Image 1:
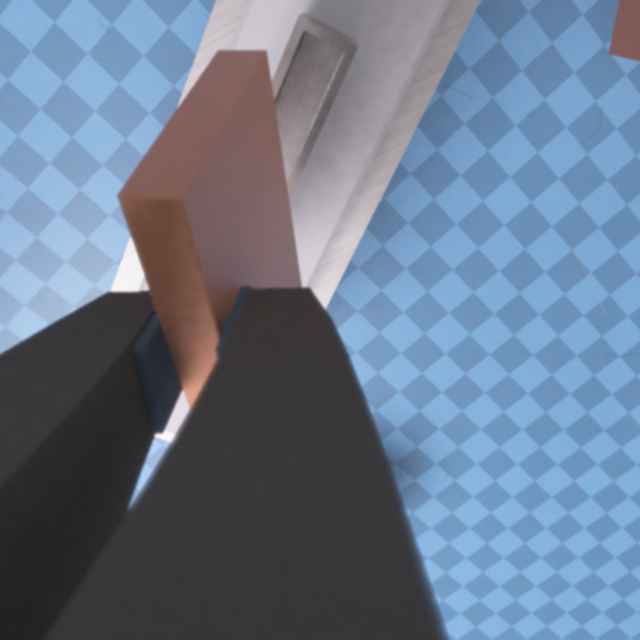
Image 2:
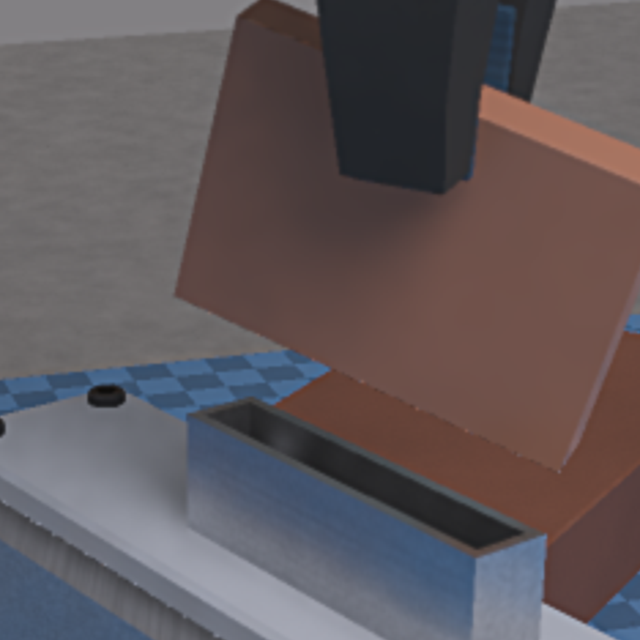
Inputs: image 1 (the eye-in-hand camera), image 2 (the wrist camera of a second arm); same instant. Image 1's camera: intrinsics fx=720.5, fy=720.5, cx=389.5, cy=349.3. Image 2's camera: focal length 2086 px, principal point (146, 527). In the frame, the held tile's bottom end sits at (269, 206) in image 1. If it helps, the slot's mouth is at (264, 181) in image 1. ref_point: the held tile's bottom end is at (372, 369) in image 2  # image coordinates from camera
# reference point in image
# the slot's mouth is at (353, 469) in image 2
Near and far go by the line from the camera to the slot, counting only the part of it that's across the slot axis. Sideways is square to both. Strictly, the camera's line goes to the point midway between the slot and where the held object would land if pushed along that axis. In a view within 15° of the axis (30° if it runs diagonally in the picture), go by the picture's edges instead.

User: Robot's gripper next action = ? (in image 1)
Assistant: Tilt the held tile's rear end 20° closer to the camera, pivoting on its leading end. Turn it 28° clockwise, as seen from its rear end. Move the held tile 2 mm left. Then guide it straight in.
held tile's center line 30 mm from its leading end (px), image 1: (218, 332)
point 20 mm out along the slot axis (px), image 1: (250, 213)
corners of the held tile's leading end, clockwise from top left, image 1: (218, 48), (267, 49), (308, 323), (272, 321)
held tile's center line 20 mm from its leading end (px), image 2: (416, 227)
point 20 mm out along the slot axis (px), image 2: (357, 310)
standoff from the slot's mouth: 12 mm
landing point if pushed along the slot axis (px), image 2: (369, 465)
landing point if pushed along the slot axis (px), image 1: (276, 187)

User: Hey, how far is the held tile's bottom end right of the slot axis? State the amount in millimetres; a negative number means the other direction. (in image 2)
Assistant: 2
